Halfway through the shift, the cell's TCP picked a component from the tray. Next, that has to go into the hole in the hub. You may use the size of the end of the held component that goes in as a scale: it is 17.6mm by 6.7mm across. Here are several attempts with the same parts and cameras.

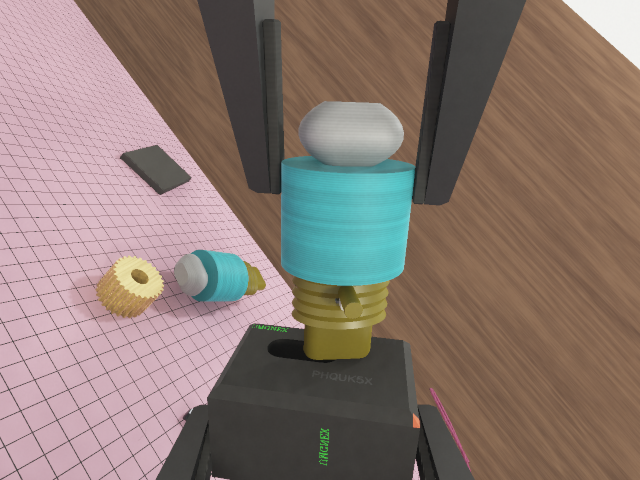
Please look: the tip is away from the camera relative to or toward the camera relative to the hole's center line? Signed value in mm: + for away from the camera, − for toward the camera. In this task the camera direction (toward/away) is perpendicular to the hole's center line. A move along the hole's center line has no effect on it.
-0.9
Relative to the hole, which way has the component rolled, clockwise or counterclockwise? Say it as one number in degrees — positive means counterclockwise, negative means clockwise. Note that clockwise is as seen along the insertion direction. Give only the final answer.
15
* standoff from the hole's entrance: 0.7 mm

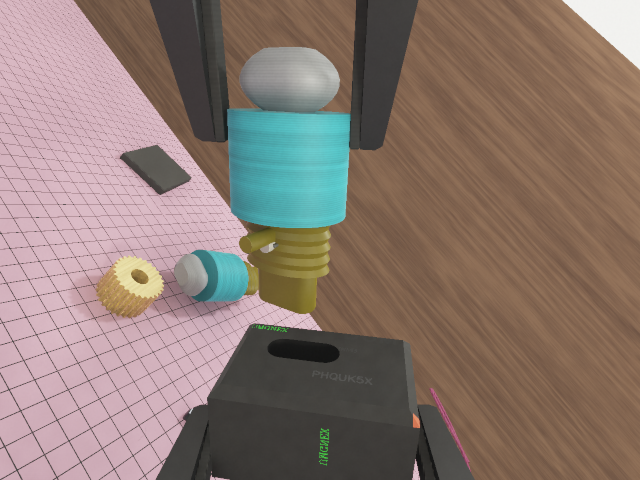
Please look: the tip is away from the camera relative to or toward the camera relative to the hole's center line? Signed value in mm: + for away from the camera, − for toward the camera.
5.8
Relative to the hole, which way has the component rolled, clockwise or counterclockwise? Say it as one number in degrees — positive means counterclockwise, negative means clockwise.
-24
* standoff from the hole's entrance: 11.2 mm

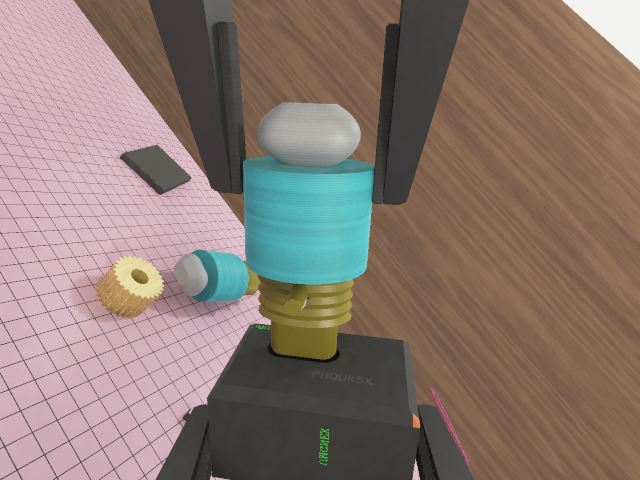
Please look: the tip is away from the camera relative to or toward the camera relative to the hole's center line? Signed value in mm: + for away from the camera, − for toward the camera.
0.0
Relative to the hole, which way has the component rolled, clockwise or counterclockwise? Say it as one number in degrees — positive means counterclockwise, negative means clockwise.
0
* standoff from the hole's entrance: 0.1 mm

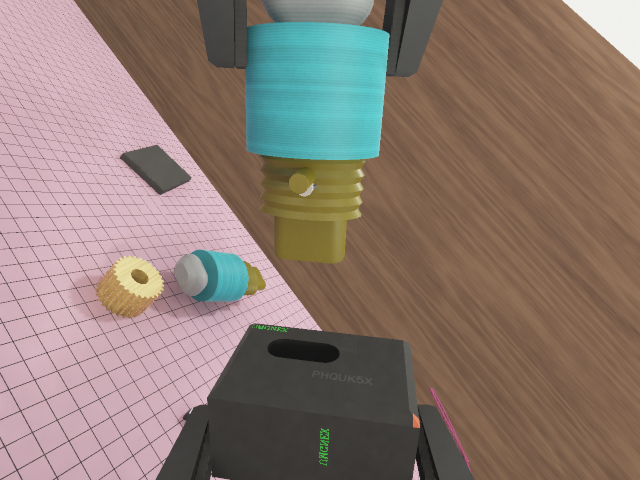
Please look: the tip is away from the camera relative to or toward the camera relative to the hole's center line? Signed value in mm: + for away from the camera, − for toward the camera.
0.4
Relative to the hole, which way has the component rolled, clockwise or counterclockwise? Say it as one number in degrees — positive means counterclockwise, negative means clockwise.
0
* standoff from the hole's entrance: 26.8 mm

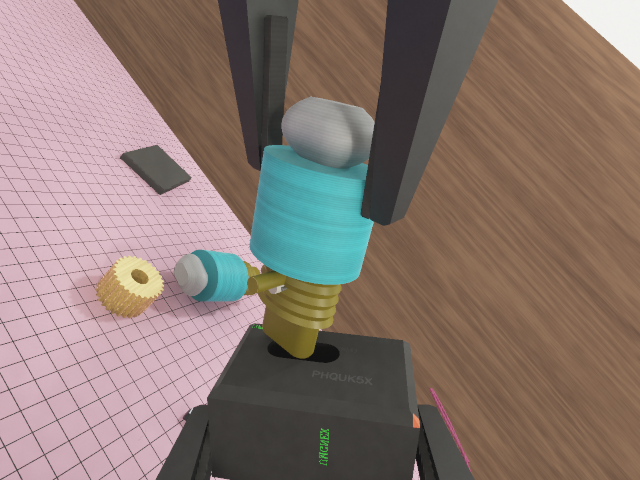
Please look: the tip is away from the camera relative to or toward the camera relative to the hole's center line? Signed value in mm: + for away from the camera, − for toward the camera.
2.5
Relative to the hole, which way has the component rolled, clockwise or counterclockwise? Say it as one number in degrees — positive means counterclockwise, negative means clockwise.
-34
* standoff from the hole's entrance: 1.4 mm

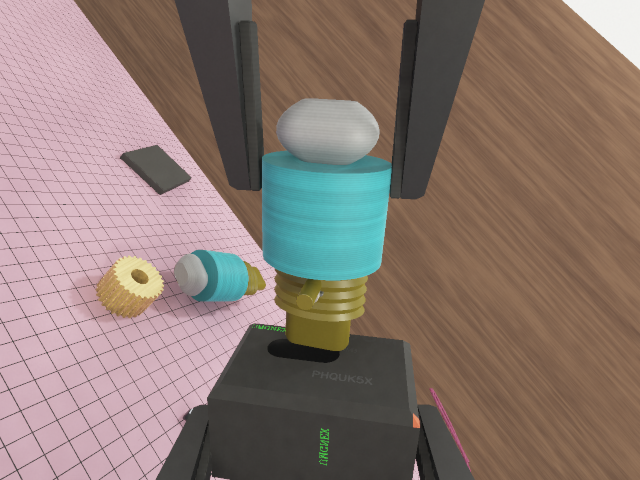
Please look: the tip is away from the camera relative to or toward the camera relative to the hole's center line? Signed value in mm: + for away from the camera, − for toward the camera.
3.4
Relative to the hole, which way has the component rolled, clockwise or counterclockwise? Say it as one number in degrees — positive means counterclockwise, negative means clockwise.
-5
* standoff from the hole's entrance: 1.0 mm

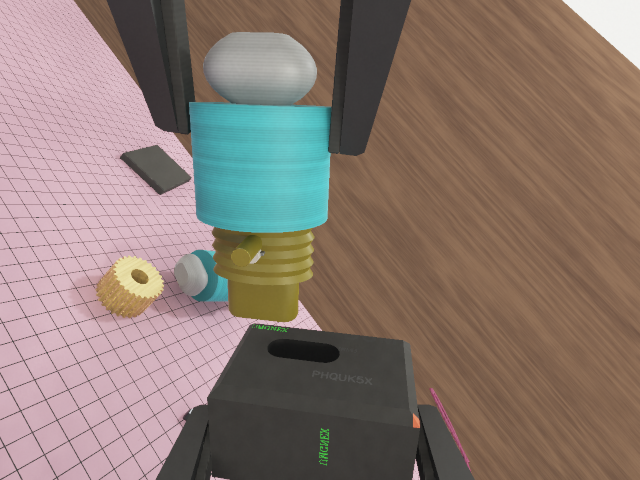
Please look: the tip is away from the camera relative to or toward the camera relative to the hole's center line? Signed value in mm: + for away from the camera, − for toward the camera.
-2.4
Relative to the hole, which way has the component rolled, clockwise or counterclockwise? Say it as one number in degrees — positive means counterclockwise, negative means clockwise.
0
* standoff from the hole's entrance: 12.6 mm
